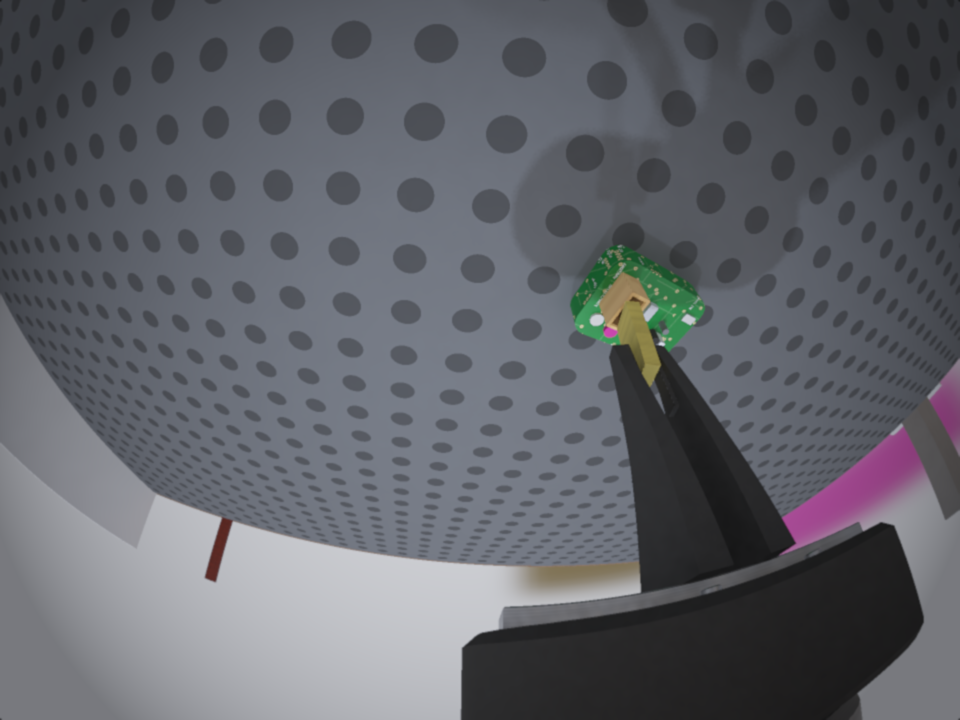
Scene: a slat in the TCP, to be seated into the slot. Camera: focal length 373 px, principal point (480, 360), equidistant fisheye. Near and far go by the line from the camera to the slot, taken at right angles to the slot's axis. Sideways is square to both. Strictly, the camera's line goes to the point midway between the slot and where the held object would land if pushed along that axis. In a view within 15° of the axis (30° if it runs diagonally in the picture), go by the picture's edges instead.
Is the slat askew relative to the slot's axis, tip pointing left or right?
Right

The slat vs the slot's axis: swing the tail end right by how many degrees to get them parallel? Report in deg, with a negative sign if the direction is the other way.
+4

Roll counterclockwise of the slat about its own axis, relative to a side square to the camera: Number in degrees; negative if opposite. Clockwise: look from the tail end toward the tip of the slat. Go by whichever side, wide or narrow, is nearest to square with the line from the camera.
-29

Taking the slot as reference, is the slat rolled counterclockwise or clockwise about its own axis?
Counterclockwise

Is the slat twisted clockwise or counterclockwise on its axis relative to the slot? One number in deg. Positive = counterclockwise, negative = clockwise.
+22

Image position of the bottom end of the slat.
(627, 315)

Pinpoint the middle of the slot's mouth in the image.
(628, 313)

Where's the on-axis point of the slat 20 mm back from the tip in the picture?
(636, 345)

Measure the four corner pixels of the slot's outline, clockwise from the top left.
(633, 297), (644, 302), (623, 328), (611, 324)

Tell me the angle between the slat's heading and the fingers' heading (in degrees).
6

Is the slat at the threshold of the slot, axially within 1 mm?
Yes

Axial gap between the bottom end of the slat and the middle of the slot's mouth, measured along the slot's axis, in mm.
0.4 mm

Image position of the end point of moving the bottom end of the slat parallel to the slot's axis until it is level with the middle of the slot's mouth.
(627, 315)

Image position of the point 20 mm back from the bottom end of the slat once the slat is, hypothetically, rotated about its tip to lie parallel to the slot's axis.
(639, 345)
